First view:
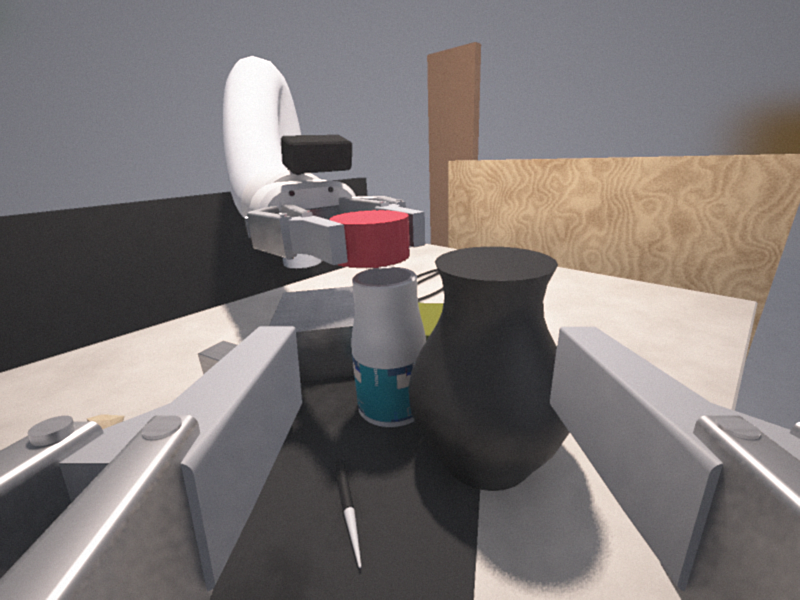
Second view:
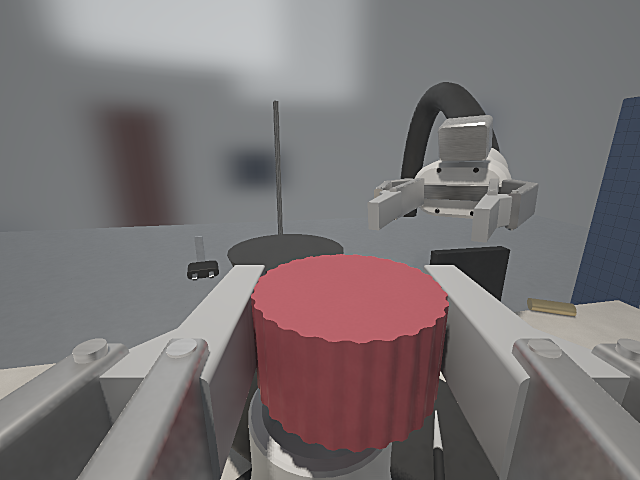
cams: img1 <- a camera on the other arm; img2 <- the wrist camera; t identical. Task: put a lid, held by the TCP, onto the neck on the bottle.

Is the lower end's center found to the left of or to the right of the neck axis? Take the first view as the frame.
Left

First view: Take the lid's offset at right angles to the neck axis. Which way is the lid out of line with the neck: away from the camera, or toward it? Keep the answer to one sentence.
It is out of line toward the camera.

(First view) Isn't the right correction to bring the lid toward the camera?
No
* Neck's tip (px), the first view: [384, 275]
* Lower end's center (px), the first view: [372, 257]
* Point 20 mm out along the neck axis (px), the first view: [382, 247]
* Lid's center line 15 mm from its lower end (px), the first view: [370, 235]
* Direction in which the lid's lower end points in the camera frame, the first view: [0.04, 0.93, 0.36]
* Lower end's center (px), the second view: [345, 369]
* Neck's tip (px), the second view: [321, 402]
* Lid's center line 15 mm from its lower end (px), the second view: [346, 324]
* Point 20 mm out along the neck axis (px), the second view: [321, 347]
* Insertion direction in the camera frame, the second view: [0.00, 0.96, 0.28]
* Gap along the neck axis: 14 mm
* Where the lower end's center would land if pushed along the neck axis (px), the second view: [344, 408]
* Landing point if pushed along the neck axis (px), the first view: [373, 277]
